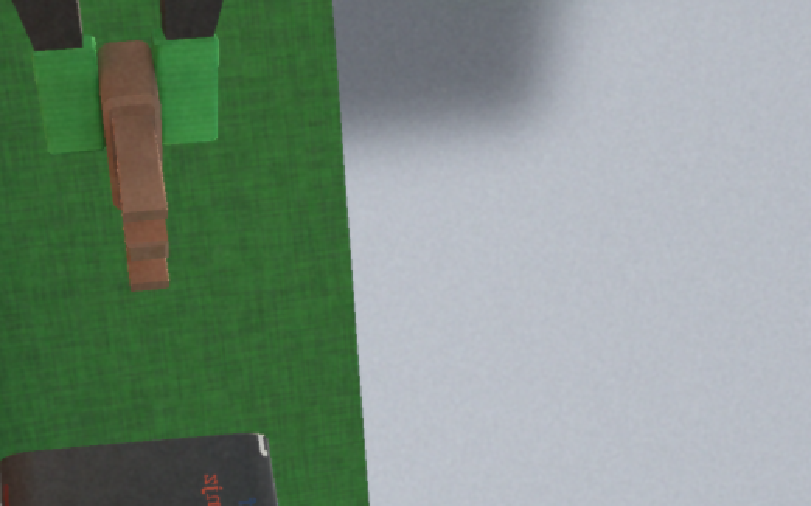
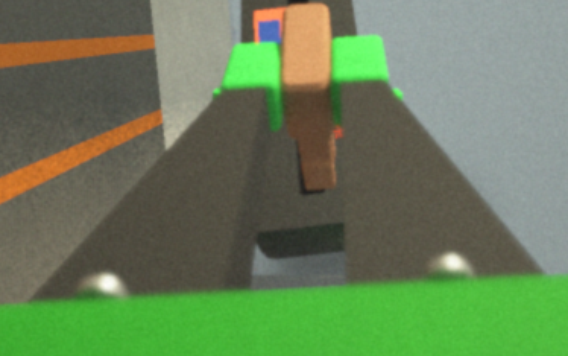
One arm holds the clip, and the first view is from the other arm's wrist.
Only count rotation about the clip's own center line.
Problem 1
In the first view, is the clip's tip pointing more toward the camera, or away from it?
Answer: toward
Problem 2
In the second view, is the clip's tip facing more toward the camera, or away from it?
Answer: away
